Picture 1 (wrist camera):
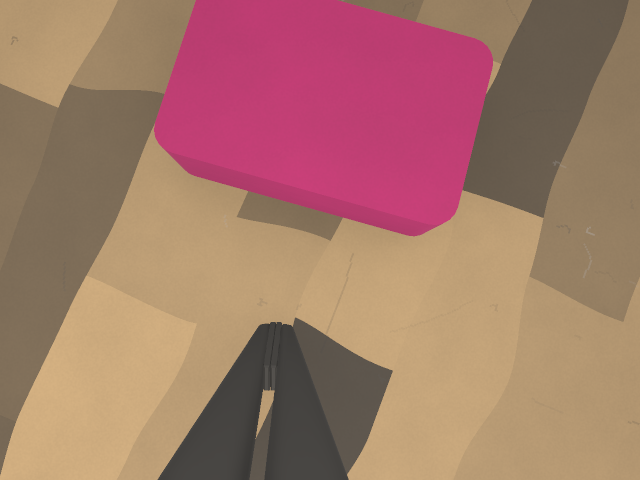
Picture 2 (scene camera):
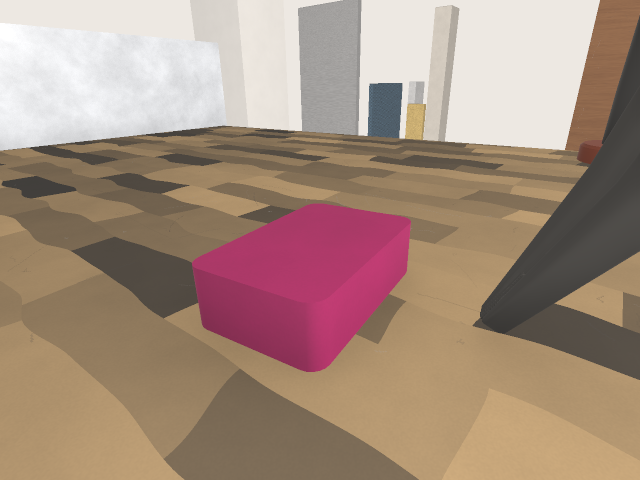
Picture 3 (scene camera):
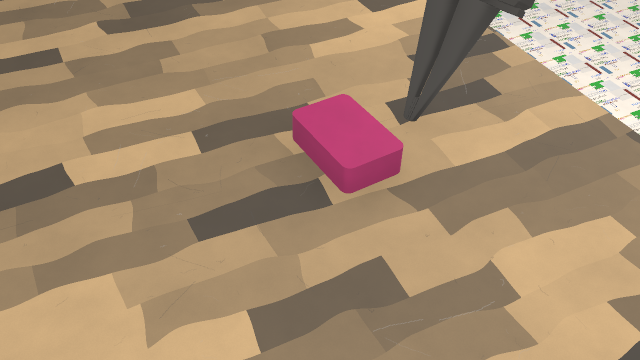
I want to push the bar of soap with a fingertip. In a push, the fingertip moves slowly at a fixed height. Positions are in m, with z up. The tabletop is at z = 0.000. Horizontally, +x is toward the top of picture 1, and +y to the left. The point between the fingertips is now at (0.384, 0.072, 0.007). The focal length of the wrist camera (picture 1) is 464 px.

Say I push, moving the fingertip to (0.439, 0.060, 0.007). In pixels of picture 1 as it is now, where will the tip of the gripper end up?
(313, 168)

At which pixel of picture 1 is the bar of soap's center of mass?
(325, 111)

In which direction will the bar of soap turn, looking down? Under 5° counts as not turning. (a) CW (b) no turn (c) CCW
b

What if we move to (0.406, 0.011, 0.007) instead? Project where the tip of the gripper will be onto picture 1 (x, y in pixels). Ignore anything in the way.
(459, 266)

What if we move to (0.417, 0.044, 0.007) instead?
(359, 231)
